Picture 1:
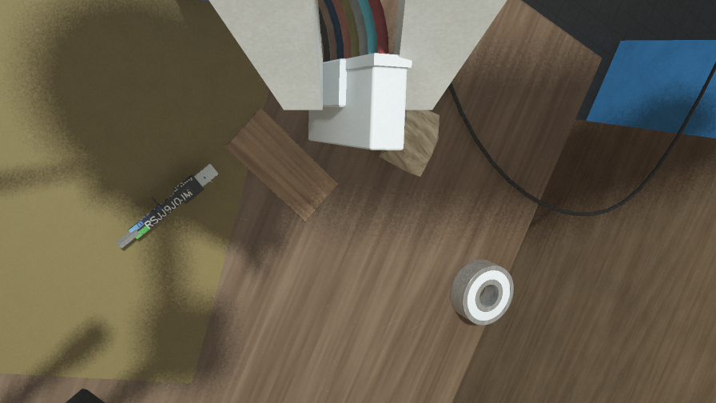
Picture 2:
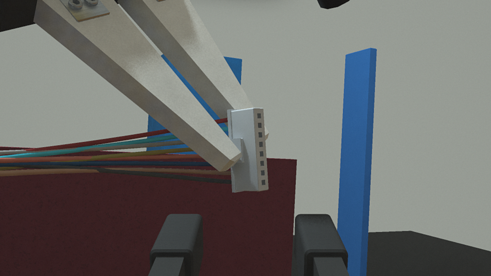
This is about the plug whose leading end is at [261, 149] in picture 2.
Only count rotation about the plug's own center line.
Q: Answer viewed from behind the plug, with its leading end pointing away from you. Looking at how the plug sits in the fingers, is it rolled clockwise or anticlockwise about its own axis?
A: anticlockwise
